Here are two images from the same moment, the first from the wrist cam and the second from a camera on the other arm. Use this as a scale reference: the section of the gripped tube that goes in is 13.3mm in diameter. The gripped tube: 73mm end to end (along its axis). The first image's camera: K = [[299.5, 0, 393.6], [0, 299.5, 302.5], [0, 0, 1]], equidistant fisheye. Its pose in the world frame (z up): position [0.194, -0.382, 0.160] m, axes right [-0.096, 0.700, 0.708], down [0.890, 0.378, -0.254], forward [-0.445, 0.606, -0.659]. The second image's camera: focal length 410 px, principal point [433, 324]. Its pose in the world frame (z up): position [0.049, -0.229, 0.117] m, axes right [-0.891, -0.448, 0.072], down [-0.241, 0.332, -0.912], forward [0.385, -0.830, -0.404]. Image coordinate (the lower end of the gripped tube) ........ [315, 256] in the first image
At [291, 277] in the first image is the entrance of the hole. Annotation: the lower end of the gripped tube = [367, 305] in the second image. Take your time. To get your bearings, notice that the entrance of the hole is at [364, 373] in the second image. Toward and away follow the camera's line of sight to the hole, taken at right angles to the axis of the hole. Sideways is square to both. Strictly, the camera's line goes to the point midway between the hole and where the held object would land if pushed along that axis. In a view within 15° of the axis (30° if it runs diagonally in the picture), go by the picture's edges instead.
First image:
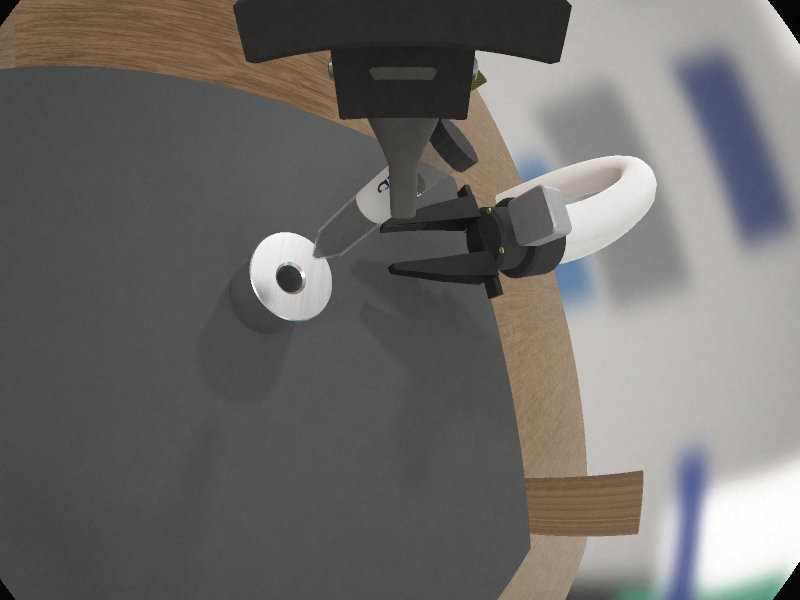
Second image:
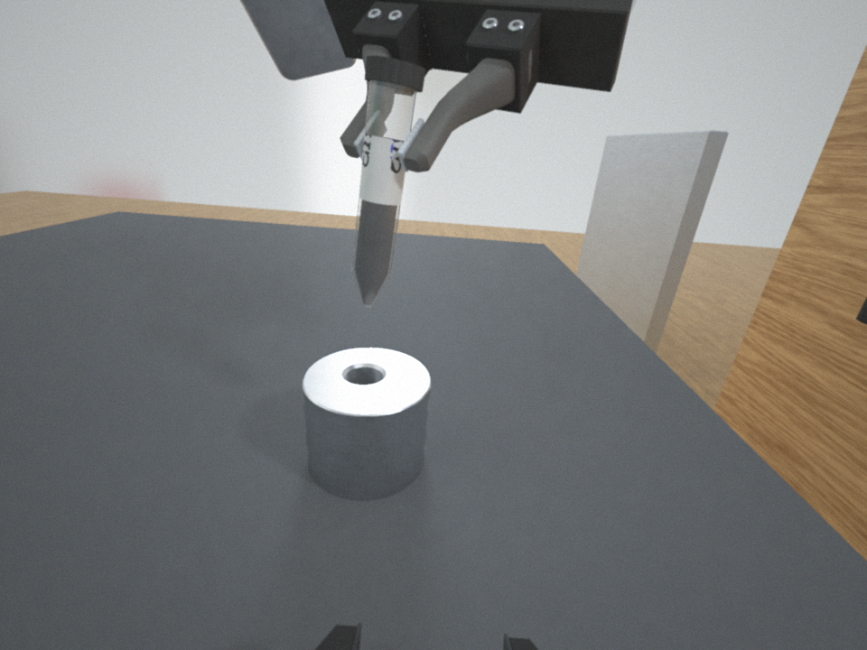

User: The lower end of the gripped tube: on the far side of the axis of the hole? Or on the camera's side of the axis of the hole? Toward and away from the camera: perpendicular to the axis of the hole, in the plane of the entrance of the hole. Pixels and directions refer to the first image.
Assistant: camera's side
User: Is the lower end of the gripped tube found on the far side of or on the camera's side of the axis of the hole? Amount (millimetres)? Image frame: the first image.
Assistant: camera's side, 1.4 mm
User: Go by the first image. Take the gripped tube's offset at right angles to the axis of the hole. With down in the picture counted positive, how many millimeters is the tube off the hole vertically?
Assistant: -1.6 mm
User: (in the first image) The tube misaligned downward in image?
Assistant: No
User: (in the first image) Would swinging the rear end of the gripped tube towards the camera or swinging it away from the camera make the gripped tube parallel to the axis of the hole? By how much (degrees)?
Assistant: towards, 3.5 degrees
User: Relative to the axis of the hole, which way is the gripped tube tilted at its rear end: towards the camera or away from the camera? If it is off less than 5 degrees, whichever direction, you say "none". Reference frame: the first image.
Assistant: none
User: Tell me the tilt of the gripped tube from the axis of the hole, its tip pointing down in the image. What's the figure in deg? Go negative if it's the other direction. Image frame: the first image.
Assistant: 4.9
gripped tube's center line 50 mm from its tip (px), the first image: [400, 183]
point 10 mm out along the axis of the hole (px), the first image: [300, 270]
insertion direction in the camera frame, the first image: [-0.71, 0.25, 0.66]
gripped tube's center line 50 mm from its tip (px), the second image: [385, 153]
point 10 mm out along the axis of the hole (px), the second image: [364, 349]
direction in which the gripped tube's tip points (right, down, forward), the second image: [-0.18, 0.90, 0.41]
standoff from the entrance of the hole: 26.4 mm
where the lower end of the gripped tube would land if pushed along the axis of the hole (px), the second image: [366, 370]
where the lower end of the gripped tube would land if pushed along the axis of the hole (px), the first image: [287, 276]
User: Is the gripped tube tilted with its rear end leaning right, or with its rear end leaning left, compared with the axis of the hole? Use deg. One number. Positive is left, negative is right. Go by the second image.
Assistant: -5.8
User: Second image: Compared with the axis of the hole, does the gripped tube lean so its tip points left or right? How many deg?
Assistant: left, 5.8 degrees
